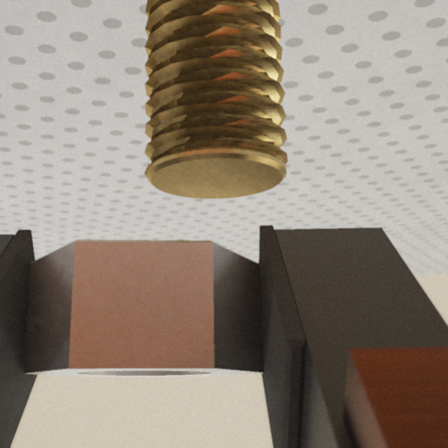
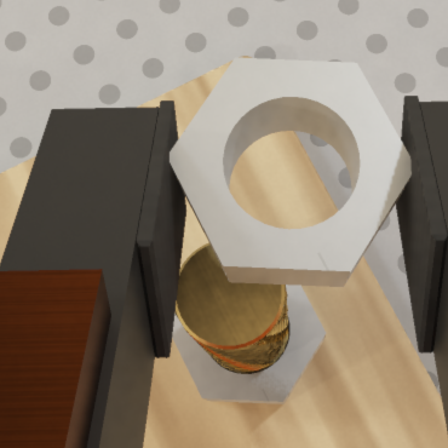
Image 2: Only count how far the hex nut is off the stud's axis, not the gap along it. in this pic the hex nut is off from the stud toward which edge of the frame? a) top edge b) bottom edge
a
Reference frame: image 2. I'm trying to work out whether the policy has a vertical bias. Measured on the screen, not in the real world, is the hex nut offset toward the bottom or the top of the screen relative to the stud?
Top
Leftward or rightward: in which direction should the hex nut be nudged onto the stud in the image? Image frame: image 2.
Leftward
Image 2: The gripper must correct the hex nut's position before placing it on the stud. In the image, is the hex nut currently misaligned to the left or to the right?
To the right
